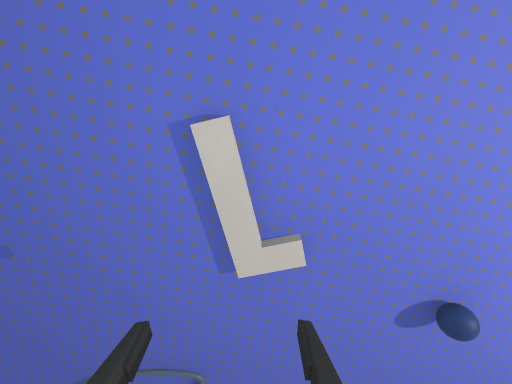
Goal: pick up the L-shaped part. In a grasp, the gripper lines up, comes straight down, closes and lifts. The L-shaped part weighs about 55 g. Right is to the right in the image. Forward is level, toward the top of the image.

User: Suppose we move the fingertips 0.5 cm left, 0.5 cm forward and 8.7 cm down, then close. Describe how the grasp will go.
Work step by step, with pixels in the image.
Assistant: Open fingertips: [187, 228] and [274, 227]
Their height above the table: 2.6 cm
Way in: clear.
Between the pads: nothing. They close 1.5 cm short of it.
Answer: The fingers miss it, and close on air.
